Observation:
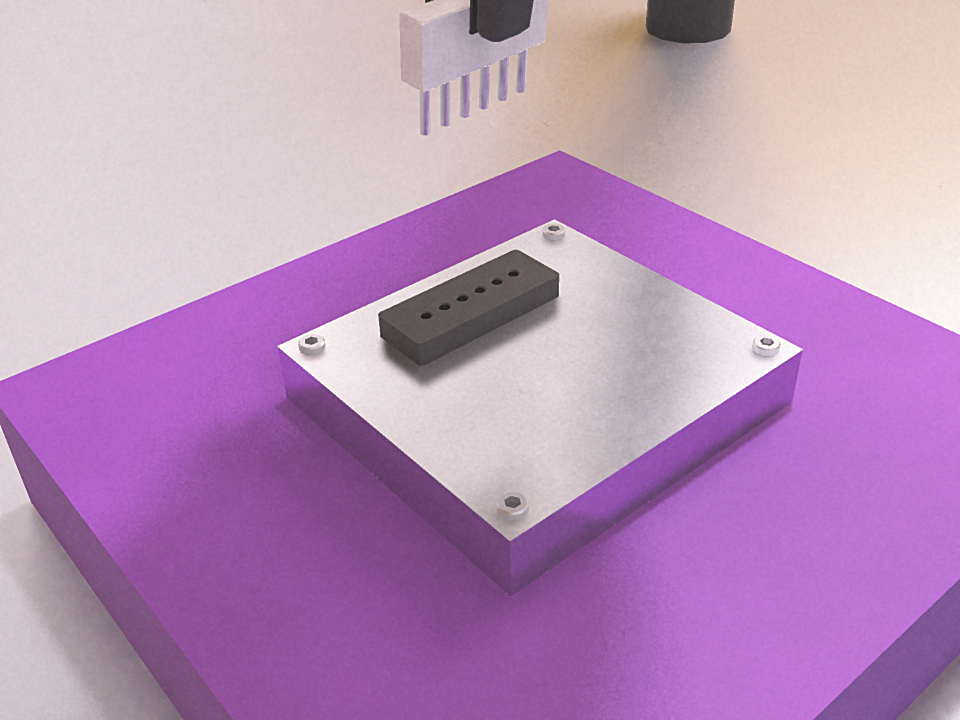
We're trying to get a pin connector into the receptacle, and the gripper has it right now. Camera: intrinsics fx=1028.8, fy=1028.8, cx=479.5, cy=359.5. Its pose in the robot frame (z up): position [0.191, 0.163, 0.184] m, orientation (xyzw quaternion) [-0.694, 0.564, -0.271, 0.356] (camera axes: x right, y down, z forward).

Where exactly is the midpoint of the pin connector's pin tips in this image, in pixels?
(474, 111)
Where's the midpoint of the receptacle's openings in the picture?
(470, 293)
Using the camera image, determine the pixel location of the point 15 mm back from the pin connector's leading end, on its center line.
(476, 38)
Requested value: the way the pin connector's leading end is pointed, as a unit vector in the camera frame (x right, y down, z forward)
[-0.03, 0.73, 0.68]
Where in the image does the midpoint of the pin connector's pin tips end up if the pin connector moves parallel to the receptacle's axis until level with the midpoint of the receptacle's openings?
(479, 299)
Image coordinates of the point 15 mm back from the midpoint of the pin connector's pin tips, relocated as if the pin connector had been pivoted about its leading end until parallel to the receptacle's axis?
(471, 35)
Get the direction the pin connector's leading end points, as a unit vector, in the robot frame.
[0.09, 0.07, -0.99]
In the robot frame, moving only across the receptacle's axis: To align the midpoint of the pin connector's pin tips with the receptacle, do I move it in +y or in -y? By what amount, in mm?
+y, 2.5 mm
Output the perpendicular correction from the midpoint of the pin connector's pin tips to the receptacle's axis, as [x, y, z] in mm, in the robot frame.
[1.9, 2.5, 0.0]
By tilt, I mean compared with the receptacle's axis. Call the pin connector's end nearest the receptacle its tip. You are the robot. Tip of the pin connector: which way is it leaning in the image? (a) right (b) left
b
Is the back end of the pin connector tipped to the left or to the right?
right
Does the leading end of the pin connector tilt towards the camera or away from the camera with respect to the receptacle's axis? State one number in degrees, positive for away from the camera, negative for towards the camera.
6.3
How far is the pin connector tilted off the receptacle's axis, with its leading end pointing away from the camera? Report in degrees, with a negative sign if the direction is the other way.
6.3
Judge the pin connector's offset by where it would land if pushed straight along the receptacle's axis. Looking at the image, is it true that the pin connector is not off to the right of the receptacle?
No
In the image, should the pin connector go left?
Yes
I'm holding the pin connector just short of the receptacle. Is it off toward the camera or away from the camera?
It's off toward the camera.
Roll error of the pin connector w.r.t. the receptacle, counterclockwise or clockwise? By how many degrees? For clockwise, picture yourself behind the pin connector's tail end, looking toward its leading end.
counterclockwise, 2.9°
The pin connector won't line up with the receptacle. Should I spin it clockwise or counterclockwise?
Spin it 2.9° clockwise.
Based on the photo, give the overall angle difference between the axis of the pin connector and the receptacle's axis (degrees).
6.9°
